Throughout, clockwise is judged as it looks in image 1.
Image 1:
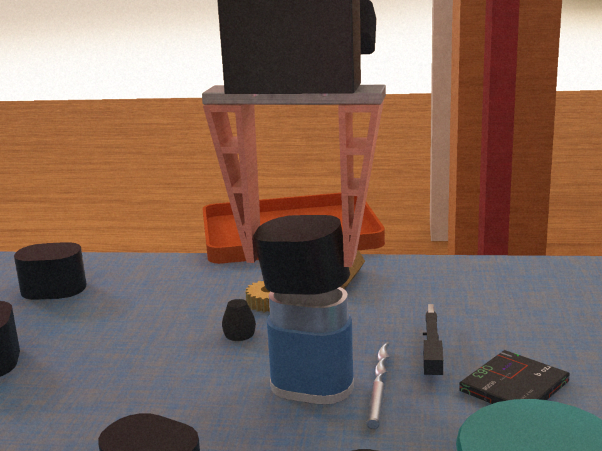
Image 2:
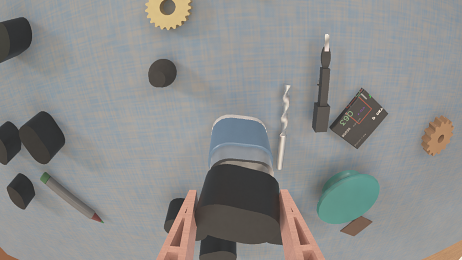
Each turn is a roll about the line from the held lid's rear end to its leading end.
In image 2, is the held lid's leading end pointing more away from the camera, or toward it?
Away
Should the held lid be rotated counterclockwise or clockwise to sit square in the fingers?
Counterclockwise
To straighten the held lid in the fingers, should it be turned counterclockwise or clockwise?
Counterclockwise
